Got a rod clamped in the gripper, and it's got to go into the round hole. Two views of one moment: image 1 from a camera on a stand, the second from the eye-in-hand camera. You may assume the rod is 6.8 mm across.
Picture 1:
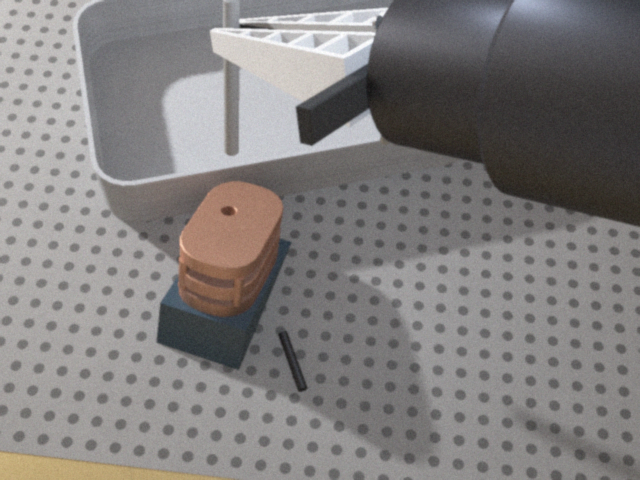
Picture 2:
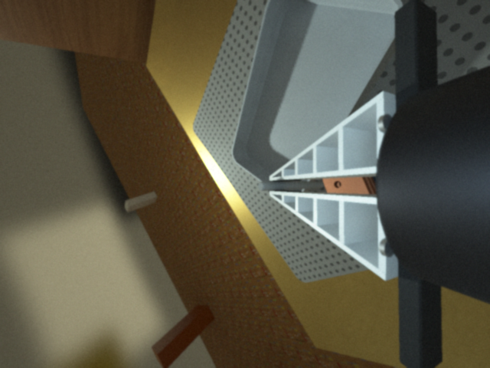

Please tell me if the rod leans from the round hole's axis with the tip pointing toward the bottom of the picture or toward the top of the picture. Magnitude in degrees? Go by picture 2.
up, 0.5°

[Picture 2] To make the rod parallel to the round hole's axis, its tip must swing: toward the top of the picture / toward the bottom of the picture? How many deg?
down, 0.5°

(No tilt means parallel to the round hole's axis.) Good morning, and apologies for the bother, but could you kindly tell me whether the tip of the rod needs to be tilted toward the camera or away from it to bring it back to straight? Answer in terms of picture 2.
Away
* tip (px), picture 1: (231, 152)
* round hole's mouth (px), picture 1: (228, 210)
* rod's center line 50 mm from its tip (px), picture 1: (231, 54)
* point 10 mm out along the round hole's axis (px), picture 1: (229, 194)
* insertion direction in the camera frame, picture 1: [-0.13, 0.74, 0.66]
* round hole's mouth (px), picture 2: (337, 184)
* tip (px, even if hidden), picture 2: (320, 184)
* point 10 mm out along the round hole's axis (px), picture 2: (333, 184)
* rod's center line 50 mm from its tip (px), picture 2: (284, 185)
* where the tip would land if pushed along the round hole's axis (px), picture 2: (336, 184)
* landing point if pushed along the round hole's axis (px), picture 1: (227, 210)

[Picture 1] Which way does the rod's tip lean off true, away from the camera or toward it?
Toward
